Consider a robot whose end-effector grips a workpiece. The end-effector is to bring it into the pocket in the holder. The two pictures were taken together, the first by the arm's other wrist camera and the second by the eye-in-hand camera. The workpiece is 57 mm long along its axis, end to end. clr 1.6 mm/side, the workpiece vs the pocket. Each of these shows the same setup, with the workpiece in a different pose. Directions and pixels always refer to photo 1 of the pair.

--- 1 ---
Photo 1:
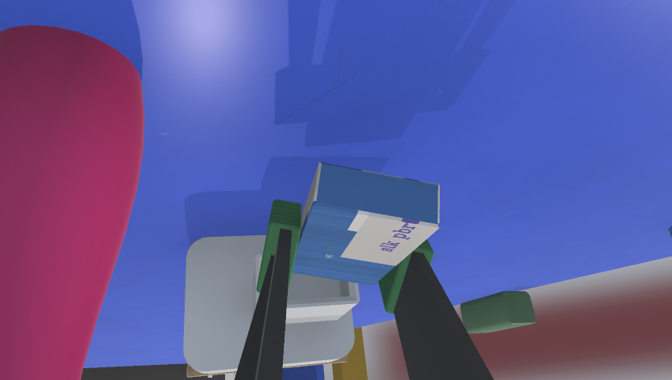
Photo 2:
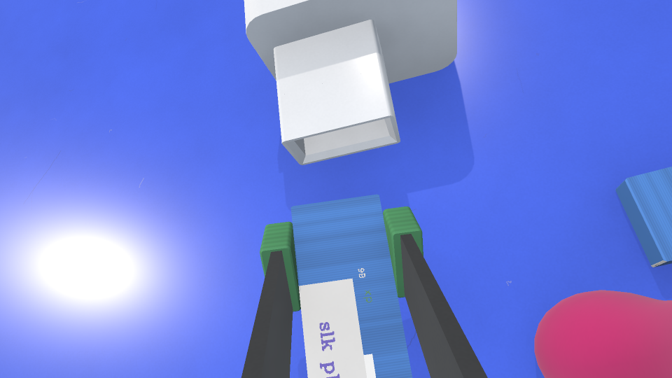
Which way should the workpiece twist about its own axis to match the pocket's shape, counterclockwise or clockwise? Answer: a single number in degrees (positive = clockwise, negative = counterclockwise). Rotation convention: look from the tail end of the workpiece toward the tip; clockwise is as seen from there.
-12
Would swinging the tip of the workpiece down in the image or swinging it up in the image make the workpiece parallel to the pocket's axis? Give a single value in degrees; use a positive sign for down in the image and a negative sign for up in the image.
0
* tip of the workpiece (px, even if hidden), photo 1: (332,263)
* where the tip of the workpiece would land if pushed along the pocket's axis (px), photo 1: (322,279)

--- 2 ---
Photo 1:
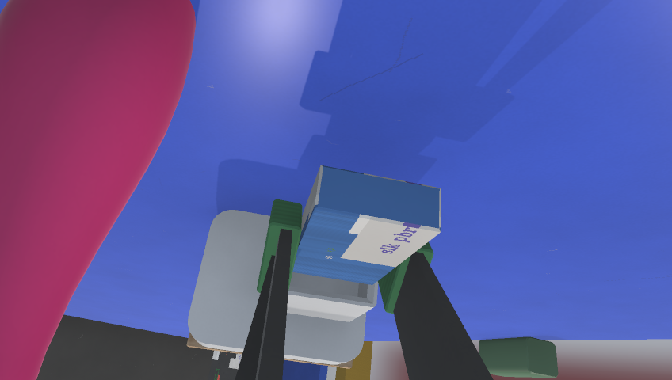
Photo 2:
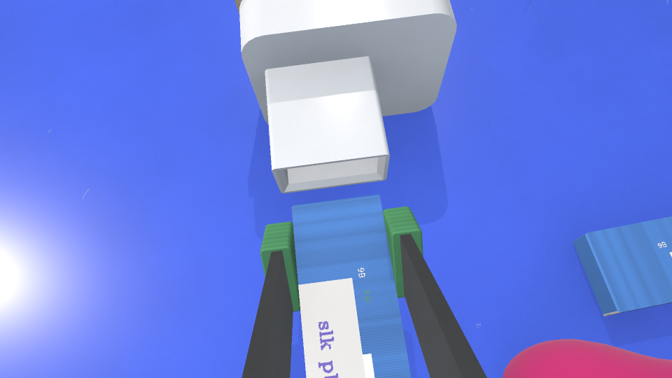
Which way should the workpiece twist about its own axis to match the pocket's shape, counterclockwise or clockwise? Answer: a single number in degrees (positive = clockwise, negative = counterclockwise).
0
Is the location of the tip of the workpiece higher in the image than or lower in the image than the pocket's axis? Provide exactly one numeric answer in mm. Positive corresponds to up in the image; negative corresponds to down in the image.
0
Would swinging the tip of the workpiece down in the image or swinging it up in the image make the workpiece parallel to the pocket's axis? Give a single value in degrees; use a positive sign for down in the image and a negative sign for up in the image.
0
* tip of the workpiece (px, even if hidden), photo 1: (332,262)
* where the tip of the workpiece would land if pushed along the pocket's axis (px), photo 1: (326,270)

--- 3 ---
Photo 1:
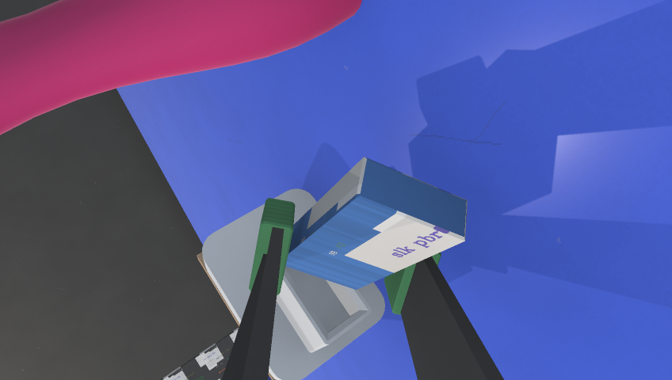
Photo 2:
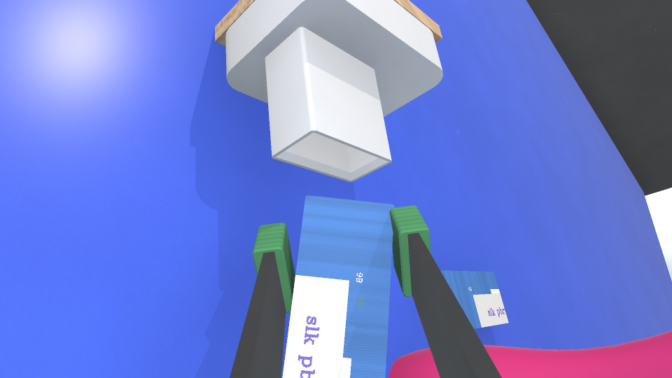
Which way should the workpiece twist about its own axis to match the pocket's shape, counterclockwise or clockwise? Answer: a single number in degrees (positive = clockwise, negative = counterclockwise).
42
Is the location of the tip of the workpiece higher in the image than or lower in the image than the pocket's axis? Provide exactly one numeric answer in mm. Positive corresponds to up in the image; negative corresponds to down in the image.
4
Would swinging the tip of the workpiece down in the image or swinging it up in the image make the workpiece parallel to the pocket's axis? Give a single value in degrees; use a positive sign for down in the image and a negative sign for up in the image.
-1
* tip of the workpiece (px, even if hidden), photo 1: (320,262)
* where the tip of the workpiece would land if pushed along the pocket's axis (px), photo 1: (313,272)

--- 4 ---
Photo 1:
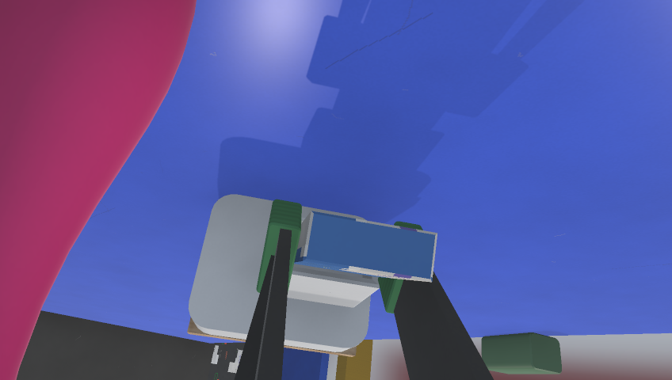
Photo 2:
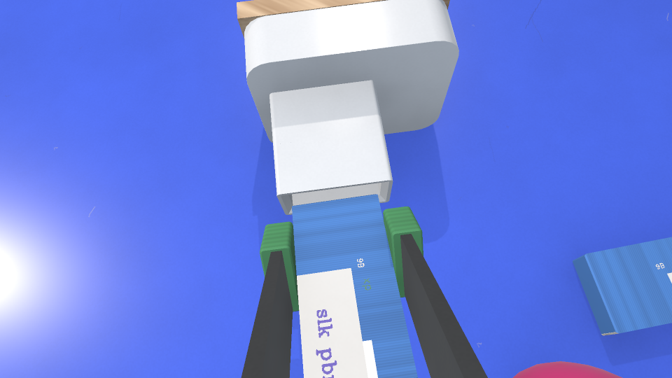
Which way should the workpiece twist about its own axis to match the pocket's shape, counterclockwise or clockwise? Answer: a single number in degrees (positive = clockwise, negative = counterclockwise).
0
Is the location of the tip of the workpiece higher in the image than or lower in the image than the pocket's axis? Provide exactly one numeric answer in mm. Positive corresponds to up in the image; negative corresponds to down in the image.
-2
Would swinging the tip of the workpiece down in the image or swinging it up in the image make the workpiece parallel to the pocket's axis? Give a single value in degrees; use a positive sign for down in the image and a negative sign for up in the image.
14
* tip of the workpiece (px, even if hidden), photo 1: (334,253)
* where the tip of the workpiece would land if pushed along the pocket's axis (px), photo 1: (331,257)

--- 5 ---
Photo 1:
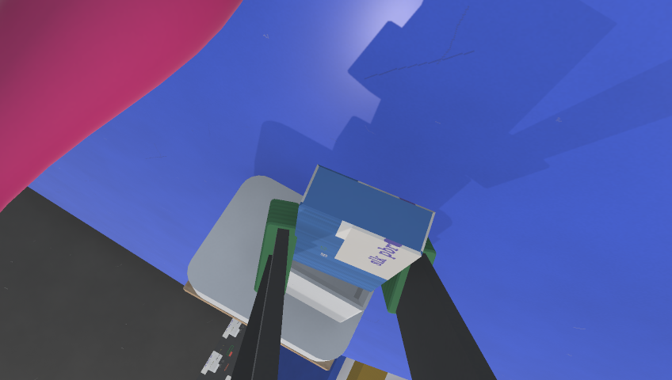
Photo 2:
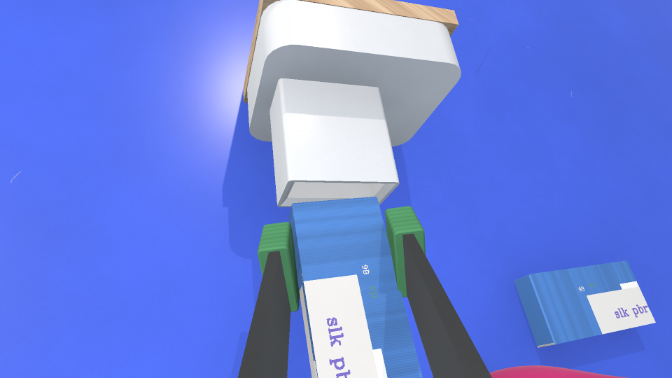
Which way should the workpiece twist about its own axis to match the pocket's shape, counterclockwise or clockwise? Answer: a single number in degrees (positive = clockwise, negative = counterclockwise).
6
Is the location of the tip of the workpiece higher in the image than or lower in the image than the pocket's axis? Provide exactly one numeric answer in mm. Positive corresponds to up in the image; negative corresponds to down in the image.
-2
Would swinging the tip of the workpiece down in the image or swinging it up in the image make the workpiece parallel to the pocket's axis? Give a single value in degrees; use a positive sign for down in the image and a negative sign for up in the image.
2
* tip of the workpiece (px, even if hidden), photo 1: (336,261)
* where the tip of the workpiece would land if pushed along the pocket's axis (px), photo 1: (334,264)
